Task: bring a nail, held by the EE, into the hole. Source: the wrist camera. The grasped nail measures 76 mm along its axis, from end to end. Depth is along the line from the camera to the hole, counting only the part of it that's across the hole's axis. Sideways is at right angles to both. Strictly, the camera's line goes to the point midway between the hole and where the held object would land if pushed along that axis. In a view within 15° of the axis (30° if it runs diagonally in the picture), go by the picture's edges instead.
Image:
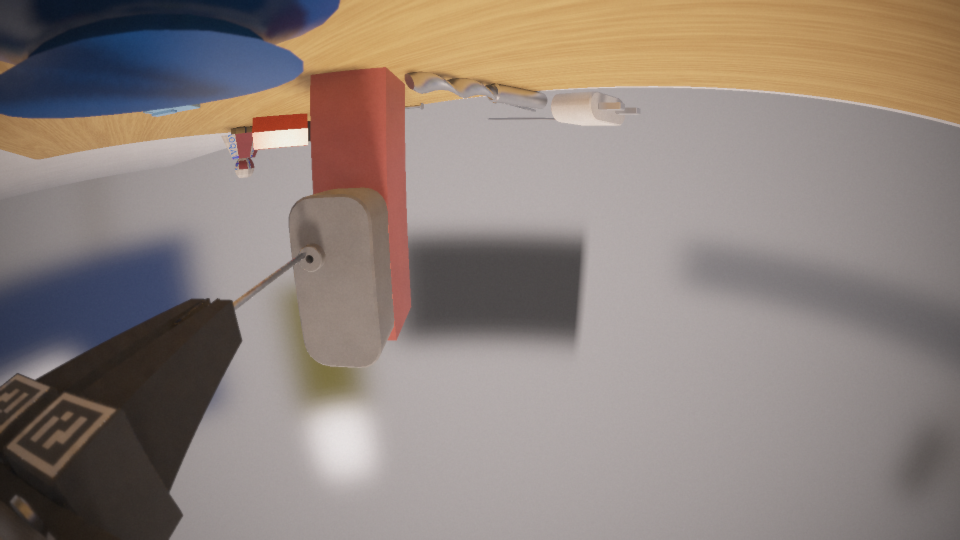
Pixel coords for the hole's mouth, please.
[309, 259]
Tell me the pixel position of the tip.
[306, 253]
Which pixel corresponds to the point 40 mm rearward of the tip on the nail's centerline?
[252, 292]
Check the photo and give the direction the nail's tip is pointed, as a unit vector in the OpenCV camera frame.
[0.03, -0.33, 0.94]
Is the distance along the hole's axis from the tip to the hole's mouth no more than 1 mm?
Yes
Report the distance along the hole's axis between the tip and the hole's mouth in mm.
0.2 mm
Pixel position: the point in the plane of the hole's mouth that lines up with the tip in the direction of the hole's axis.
[306, 252]
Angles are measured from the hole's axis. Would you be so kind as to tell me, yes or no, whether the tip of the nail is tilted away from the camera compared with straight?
No
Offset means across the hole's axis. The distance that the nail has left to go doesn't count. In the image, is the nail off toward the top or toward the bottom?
Top
